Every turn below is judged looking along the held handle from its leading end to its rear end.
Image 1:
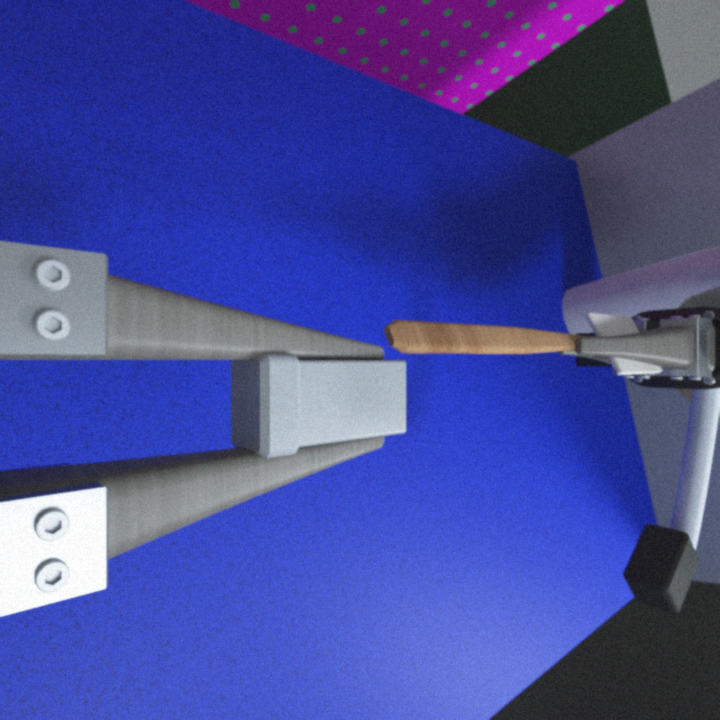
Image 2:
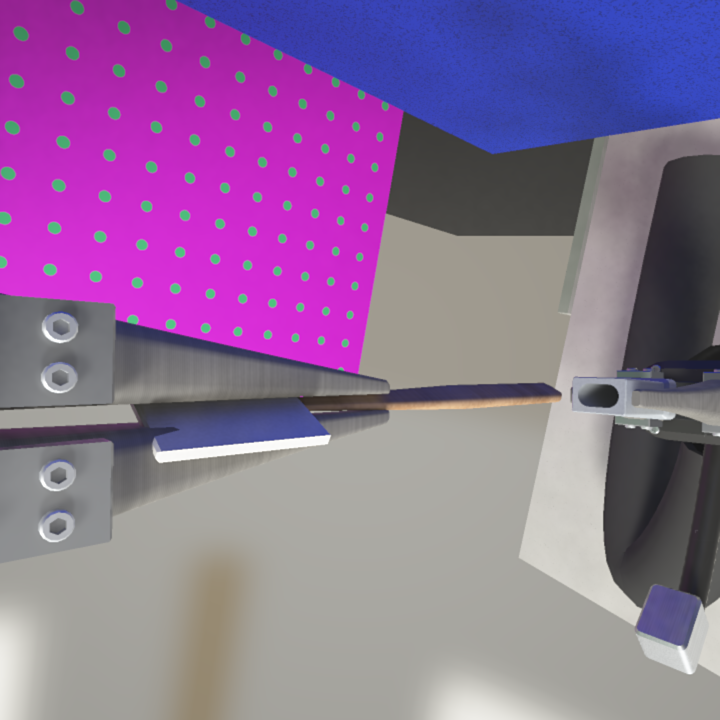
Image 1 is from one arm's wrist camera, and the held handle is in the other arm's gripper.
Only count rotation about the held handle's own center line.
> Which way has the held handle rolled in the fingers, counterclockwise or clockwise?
Counterclockwise

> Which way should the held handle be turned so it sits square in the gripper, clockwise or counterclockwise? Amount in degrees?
Clockwise, 29°
